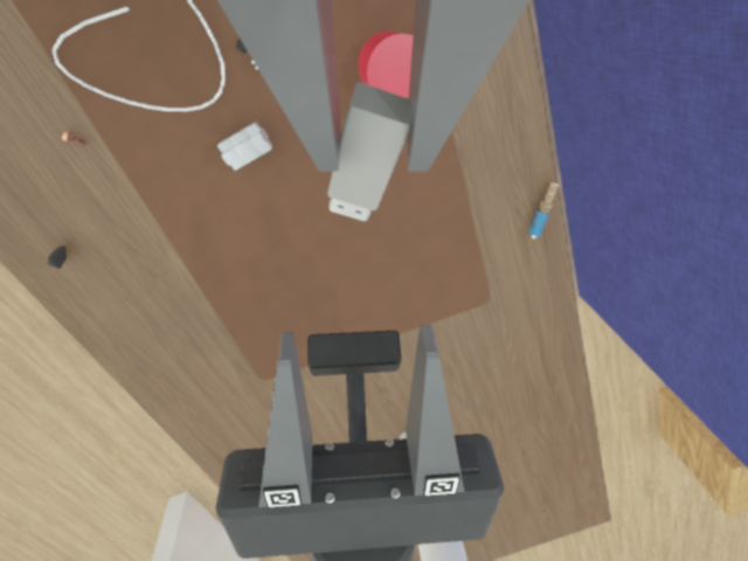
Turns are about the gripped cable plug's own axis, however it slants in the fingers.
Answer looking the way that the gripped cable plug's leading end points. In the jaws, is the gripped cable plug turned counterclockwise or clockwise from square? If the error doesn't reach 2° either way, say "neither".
Clockwise

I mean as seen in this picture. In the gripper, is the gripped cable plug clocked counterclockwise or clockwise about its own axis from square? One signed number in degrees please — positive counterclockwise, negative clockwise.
-11.4

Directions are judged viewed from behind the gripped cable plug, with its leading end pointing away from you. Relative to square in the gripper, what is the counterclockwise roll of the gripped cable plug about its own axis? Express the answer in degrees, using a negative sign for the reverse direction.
-11.4

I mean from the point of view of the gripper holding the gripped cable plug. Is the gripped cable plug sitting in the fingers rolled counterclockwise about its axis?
No
